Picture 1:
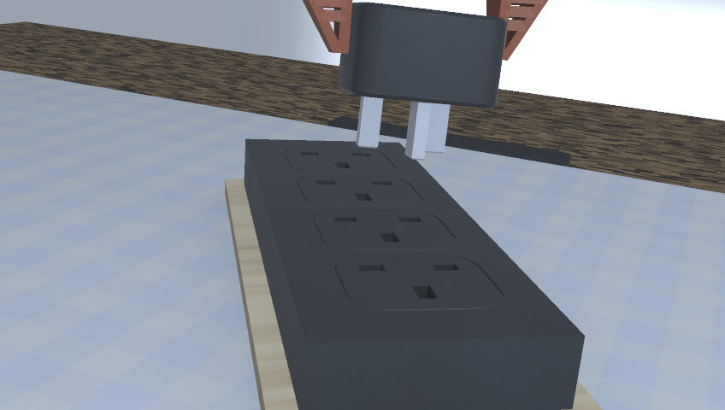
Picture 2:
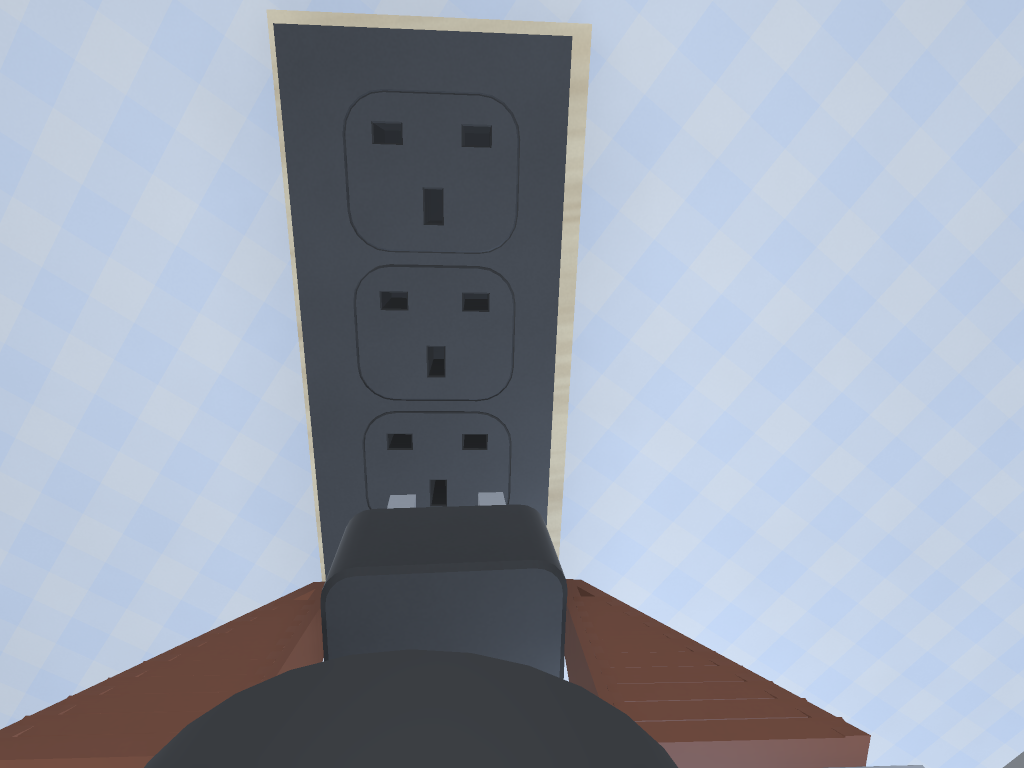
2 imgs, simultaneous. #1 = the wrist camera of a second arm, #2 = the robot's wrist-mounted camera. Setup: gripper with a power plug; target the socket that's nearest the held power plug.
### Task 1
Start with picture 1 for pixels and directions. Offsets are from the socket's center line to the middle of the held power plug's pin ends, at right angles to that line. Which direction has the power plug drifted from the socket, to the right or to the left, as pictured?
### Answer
It has drifted to the right.
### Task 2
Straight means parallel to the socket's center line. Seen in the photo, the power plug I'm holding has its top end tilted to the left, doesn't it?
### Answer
No
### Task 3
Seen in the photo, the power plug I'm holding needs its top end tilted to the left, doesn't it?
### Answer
Yes
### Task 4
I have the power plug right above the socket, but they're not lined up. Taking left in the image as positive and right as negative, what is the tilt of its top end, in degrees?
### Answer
-2°
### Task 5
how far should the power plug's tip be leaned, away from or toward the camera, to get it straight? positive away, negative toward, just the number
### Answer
+7°
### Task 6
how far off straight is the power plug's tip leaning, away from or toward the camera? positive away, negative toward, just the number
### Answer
-7°
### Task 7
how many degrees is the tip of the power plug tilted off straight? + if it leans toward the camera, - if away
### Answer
+7°
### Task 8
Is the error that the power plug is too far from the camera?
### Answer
No
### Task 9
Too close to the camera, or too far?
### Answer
Too close.
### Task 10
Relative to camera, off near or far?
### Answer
Near
